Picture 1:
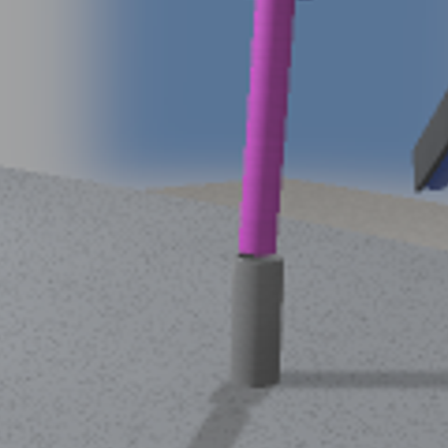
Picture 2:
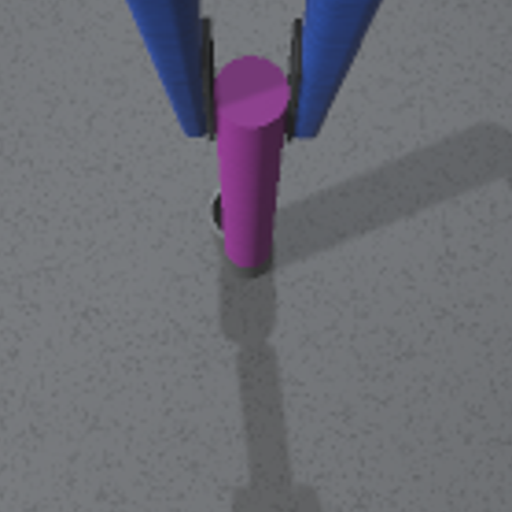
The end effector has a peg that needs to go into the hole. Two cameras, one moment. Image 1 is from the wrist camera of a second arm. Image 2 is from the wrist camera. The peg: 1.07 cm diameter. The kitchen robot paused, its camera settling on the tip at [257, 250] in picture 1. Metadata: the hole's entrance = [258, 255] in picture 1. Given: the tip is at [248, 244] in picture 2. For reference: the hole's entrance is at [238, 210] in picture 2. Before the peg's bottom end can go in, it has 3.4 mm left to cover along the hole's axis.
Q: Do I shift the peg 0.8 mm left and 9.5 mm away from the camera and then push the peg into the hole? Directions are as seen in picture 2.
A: No. Tilt the peg's top 2.8° left, pivoting on its tip. Then make that move, and slide it straight in.
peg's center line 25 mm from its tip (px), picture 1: [263, 163]
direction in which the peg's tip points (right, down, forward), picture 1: [-0.06, 0.94, 0.33]
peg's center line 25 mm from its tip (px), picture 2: [248, 212]
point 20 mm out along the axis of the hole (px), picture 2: [233, 182]
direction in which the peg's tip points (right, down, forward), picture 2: [-0.02, 0.18, 0.98]
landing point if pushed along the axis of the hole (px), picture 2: [248, 248]
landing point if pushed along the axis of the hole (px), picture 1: [256, 262]
